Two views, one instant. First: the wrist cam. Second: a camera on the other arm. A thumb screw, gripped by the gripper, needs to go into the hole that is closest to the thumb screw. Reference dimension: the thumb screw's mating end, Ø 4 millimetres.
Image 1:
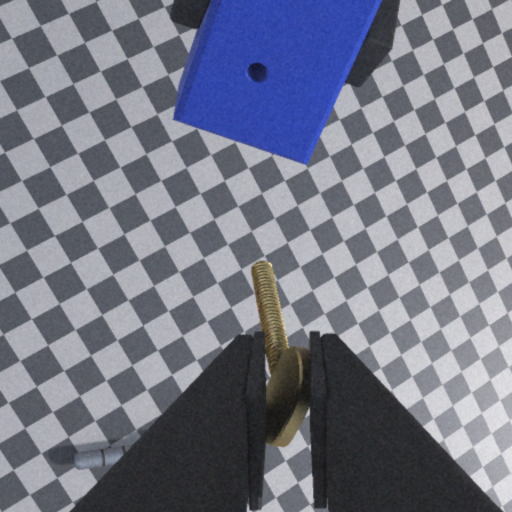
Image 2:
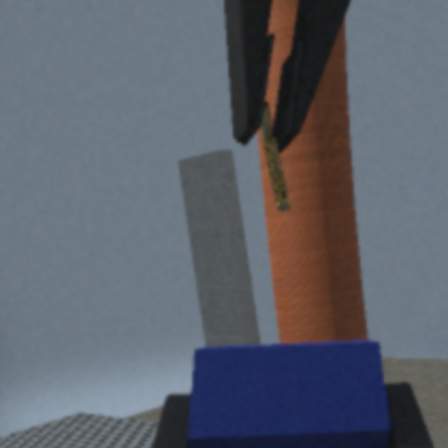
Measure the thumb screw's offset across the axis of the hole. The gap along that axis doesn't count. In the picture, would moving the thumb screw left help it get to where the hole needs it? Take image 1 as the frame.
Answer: Yes
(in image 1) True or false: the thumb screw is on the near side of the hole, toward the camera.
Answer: False
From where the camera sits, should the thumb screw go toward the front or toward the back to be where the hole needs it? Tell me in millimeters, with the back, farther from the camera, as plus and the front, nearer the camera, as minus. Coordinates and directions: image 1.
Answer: -5 mm
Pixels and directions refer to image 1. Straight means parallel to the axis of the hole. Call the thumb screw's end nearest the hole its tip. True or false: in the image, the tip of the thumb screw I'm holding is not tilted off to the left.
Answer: False
